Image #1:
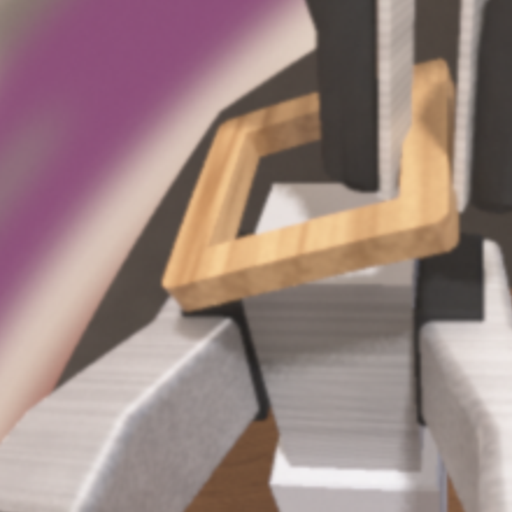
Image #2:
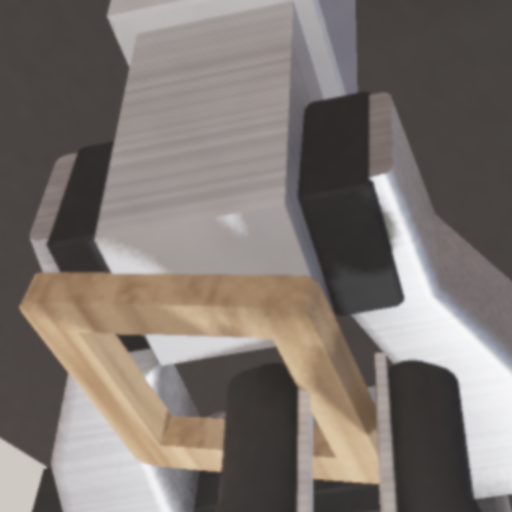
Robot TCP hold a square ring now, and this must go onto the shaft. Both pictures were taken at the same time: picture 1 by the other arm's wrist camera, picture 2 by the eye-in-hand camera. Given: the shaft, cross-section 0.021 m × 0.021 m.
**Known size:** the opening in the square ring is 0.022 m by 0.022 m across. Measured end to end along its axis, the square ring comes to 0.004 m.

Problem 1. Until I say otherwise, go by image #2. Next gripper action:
Tilt the square ring's tail end 13° to the right and 10° toward the viewer, pivoting on its leading end. Move the square ring 1.2 mm to the left and 2.8 mm toward the viewer. Then slide it straight on.

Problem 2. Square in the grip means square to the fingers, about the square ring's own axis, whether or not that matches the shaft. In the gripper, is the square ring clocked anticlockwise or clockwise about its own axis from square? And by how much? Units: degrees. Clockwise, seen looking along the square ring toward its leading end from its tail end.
16° anticlockwise

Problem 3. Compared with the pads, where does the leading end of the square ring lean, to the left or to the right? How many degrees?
15° right

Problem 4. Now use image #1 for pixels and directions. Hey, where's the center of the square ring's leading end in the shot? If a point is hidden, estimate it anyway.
(325, 187)

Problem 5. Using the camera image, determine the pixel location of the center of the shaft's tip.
(335, 229)

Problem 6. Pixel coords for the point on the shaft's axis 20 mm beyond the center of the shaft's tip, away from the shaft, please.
(319, 89)

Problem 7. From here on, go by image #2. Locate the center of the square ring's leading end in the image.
(223, 365)

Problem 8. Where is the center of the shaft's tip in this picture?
(218, 290)

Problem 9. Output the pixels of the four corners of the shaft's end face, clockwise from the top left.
(94, 239), (284, 204), (332, 336), (161, 365)

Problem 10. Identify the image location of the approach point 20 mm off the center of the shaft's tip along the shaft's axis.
(205, 433)

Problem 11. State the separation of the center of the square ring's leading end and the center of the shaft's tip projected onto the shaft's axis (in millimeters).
8.6

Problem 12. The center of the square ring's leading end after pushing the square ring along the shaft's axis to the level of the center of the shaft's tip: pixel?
(227, 308)

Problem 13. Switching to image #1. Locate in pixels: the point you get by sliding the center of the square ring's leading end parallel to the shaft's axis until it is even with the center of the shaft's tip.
(332, 243)
